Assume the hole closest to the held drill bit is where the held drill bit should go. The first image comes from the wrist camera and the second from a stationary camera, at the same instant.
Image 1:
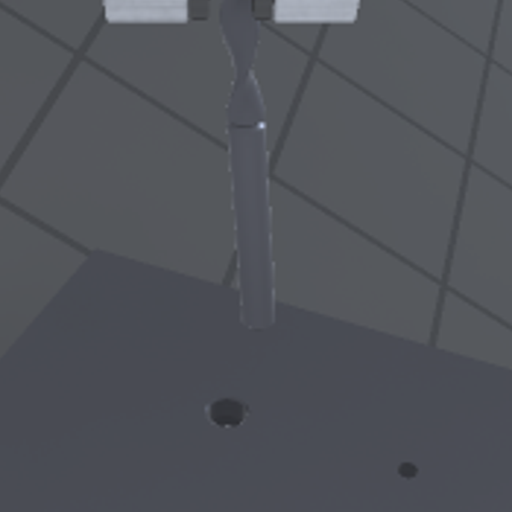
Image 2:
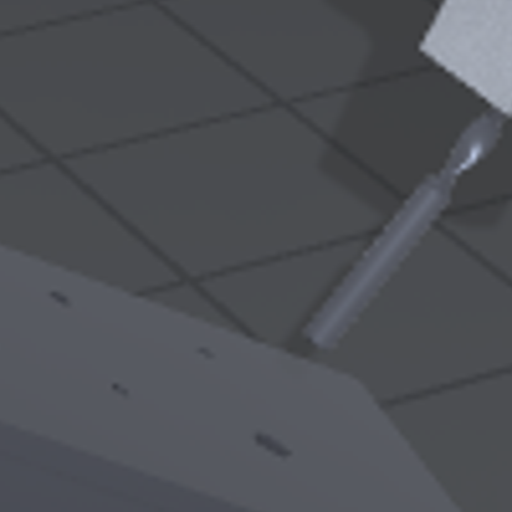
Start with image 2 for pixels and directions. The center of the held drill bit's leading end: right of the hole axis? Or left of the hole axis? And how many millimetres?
Left, 2.0 mm
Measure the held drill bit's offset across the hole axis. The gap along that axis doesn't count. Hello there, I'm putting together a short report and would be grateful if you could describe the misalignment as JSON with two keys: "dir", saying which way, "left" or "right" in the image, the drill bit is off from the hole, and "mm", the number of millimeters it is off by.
{"dir": "left", "mm": 2.0}
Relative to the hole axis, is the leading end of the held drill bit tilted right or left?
Left
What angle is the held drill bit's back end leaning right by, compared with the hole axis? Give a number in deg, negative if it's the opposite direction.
7.4
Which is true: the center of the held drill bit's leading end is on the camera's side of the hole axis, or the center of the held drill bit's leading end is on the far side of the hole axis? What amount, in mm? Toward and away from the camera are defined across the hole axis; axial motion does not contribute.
Camera's side, 2.7 mm
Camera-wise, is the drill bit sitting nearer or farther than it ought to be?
nearer
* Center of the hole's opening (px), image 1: (227, 410)
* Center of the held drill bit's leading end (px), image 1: (258, 321)
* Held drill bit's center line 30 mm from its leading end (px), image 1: (243, 89)
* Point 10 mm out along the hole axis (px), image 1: (229, 355)
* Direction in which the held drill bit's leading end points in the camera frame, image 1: [0.10, 0.78, 0.62]
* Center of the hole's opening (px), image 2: (271, 444)
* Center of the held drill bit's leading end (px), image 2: (315, 342)
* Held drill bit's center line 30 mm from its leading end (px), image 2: (457, 164)
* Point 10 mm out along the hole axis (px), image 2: (309, 382)
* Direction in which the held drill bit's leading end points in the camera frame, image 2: [-0.58, 0.79, 0.20]
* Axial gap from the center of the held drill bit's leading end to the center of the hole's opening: 15.9 mm
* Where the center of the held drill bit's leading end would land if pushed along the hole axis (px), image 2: (255, 442)
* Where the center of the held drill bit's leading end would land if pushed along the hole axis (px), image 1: (253, 412)
